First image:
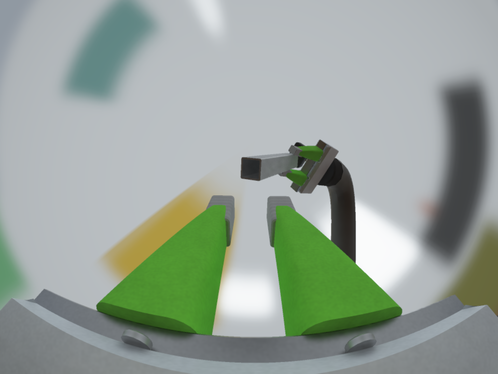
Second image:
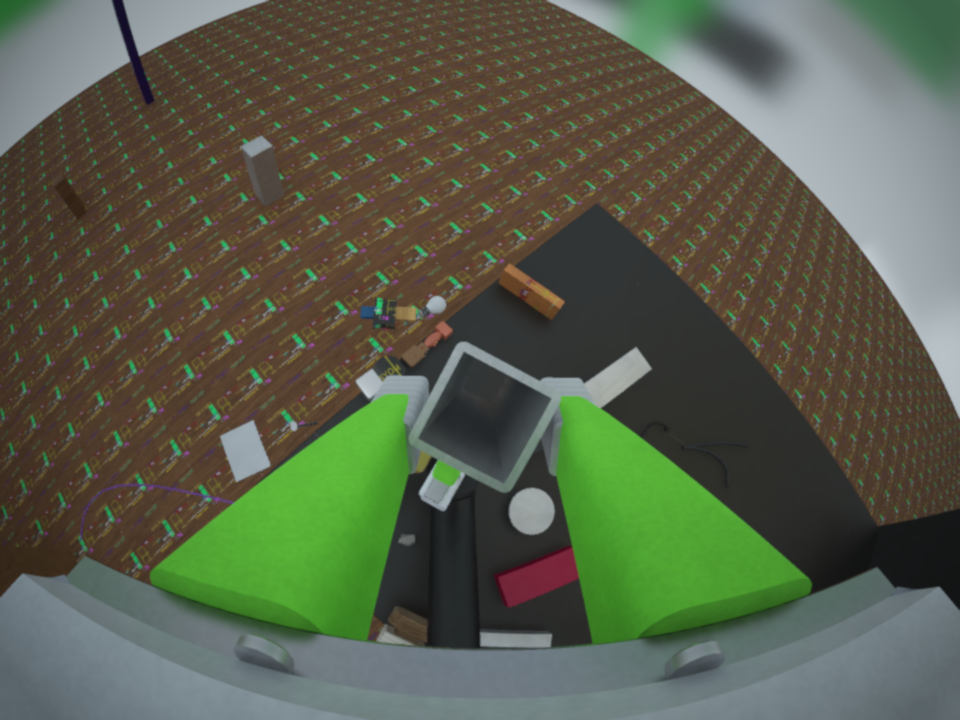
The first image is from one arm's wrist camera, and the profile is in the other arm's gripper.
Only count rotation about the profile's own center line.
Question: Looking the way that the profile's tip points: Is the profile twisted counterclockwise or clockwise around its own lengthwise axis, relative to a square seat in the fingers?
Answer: Clockwise
